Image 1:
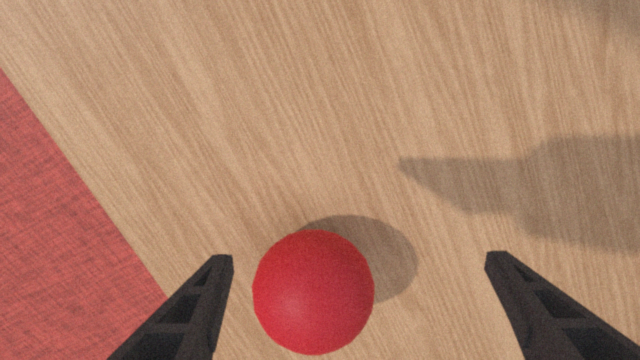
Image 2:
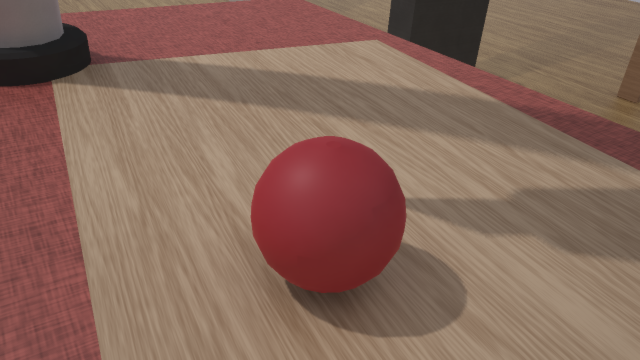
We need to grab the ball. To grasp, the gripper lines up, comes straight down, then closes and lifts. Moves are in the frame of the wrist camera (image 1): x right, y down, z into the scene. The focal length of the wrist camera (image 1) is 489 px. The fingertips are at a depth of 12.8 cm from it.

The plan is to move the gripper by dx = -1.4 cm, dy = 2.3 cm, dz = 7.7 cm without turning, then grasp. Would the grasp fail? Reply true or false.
false

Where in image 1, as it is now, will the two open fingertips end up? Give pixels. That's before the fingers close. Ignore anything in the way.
[232, 287] and [389, 285]

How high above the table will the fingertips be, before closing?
3.1 cm
